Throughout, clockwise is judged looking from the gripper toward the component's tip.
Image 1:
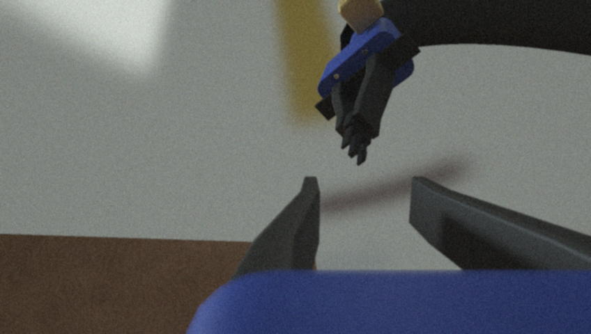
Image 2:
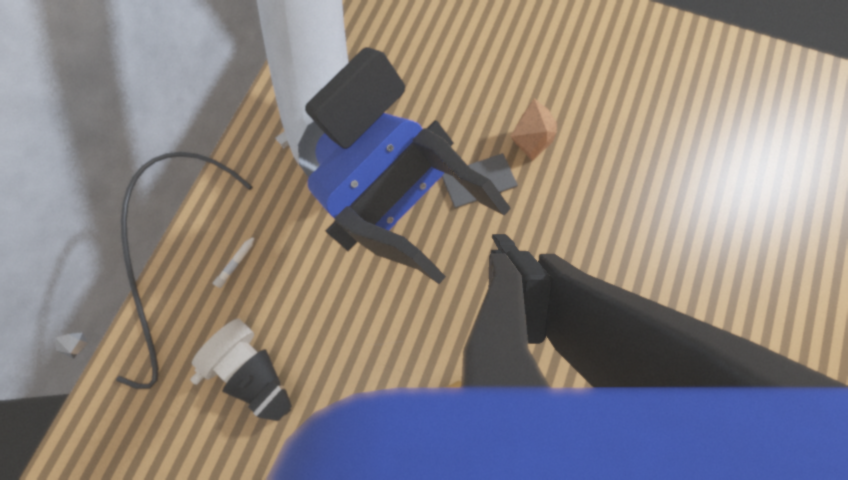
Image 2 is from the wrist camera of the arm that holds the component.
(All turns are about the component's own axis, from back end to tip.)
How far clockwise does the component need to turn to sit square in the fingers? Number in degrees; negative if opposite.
-3
